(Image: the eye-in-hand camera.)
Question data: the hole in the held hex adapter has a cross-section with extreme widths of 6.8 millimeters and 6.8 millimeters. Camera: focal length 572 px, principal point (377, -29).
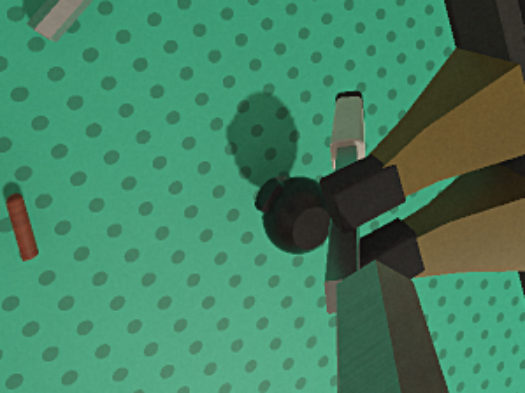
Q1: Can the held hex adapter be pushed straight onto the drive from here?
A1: Not yet. Tilt the held hex adapter's tail end 2.8° left and 8.3° away from the camera, pivoting on its leading end. Roll it 24.2° clockwise, as seen from its tail end. Shift the held hex adapter 0.6 cm left and 0.9 cm away from the camera. Then guide it straight on.
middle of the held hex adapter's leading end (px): (374, 304)
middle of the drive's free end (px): (342, 296)
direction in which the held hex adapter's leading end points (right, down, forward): [-0.08, 0.08, 0.99]
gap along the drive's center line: 1.6 cm
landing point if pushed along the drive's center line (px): (372, 250)
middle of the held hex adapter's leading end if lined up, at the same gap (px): (340, 358)
